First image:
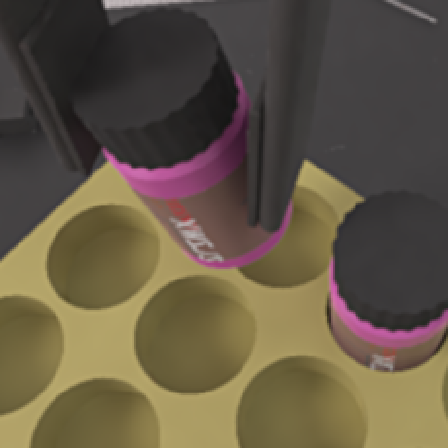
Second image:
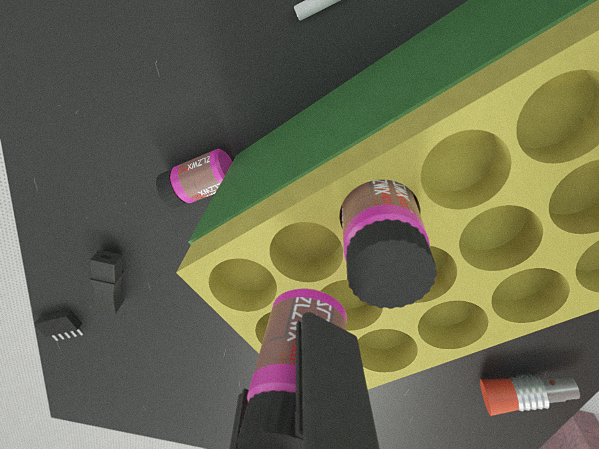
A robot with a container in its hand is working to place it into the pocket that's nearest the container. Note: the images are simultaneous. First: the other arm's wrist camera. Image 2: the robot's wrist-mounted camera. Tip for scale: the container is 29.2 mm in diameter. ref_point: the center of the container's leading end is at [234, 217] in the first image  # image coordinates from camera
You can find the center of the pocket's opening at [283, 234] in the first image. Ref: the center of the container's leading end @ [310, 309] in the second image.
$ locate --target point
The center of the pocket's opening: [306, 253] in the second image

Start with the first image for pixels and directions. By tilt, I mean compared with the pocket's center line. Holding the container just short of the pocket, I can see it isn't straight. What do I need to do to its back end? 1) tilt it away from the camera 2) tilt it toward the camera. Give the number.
2
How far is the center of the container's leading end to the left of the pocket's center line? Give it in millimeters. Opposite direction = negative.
10.9
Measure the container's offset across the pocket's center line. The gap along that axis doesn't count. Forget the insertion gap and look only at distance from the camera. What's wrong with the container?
Too close to the camera.
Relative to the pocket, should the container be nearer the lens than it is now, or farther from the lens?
Farther
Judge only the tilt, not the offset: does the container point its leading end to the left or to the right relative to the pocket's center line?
Right
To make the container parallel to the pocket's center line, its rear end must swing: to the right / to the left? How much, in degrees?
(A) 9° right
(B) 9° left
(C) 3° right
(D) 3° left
A
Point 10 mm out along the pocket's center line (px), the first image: [280, 217]
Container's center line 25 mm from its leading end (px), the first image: [198, 157]
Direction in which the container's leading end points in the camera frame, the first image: [0.23, 0.50, 0.84]
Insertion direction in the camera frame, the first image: [0.07, 0.46, 0.88]
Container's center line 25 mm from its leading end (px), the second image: [299, 367]
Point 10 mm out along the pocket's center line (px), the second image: [304, 268]
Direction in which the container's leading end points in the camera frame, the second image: [0.17, -0.63, 0.75]
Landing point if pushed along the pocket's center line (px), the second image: [312, 274]
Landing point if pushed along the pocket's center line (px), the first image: [246, 255]
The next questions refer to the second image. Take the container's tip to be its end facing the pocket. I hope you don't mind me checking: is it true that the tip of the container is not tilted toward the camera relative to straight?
No
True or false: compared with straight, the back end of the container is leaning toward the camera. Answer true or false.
false
